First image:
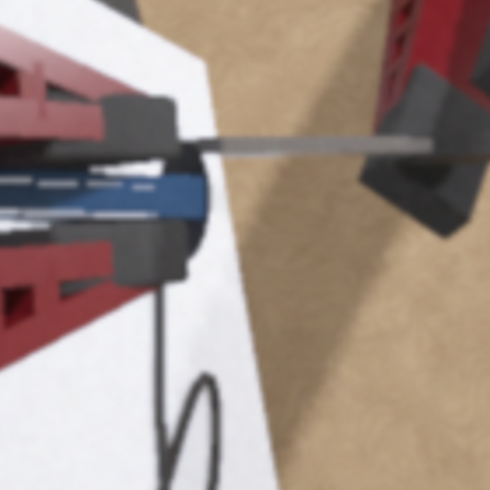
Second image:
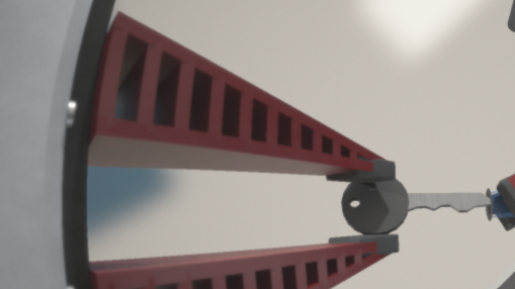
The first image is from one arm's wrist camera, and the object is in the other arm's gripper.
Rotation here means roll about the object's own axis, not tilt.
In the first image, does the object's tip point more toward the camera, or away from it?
Toward

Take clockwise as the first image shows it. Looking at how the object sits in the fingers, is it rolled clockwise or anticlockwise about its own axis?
Clockwise
